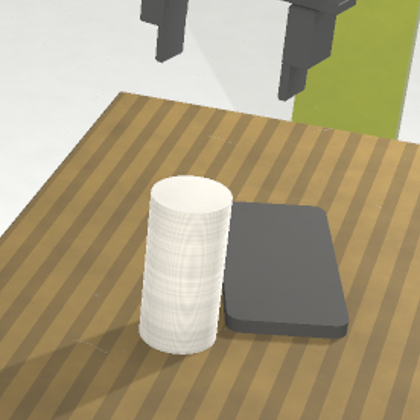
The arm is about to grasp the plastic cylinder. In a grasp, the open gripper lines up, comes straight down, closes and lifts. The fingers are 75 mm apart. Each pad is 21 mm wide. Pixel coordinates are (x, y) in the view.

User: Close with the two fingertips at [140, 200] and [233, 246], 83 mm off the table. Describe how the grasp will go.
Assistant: It's held firmly, and lifts cleanly.
